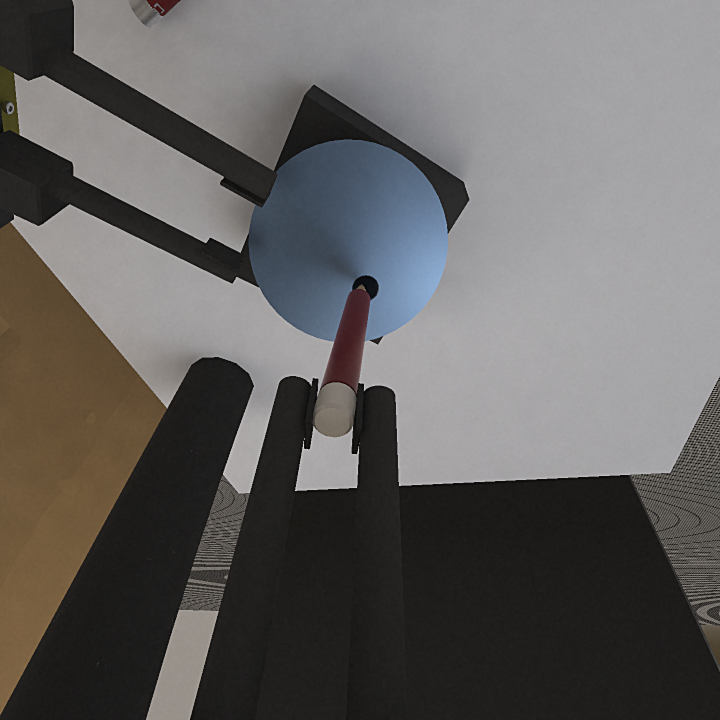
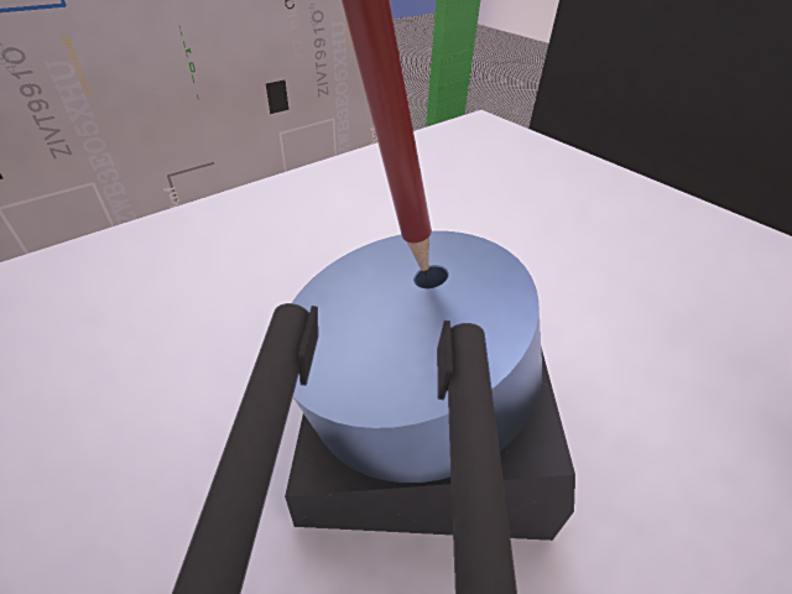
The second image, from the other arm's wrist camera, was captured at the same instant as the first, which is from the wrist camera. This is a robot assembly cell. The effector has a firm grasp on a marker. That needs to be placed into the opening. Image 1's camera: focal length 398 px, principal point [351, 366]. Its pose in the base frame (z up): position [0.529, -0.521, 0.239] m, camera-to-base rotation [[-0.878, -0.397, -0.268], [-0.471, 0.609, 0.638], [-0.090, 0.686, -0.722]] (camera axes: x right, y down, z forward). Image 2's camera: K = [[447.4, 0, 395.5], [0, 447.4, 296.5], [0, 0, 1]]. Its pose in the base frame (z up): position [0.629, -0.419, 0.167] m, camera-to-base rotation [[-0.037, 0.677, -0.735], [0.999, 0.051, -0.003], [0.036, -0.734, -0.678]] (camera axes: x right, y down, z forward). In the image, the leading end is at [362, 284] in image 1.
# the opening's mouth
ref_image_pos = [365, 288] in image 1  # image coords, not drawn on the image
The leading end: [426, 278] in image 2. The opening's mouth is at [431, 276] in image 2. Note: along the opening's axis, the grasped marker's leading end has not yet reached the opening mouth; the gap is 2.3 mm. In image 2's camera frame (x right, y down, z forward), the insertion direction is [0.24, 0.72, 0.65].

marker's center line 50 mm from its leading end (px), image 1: [355, 316]
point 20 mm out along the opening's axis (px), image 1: [368, 300]
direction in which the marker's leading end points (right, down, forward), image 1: [0.09, -0.47, 0.88]
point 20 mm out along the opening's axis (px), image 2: [421, 239]
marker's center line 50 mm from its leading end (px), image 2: [405, 181]
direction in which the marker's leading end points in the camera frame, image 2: [0.20, 0.64, 0.74]
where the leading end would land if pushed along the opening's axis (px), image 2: [427, 282]
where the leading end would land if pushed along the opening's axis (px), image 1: [361, 283]

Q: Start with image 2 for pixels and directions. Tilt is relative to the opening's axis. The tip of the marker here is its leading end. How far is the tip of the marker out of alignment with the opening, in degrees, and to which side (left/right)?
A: 2 degrees, left

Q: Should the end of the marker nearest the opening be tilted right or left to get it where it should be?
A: right

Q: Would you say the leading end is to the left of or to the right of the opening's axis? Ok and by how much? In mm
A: left, 2.0 mm

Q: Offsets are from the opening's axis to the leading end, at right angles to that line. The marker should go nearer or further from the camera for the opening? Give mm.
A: Further, 3.1 mm.

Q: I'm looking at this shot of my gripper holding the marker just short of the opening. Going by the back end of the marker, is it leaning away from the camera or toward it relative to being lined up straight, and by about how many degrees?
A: Toward the camera, 7°

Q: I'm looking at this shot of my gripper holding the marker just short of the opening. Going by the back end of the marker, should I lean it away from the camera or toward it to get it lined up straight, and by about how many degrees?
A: Away from the camera, 7°
